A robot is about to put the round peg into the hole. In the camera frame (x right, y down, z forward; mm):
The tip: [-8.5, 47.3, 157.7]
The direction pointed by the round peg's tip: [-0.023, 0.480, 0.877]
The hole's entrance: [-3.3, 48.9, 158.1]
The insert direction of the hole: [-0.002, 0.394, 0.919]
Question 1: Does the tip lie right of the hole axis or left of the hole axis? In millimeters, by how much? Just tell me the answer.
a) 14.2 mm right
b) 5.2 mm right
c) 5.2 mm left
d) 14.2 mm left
c
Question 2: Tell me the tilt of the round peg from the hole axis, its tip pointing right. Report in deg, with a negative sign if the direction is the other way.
-1
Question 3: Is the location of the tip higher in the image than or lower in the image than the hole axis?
Higher
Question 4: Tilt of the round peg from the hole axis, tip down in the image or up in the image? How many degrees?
Down, 5 deg
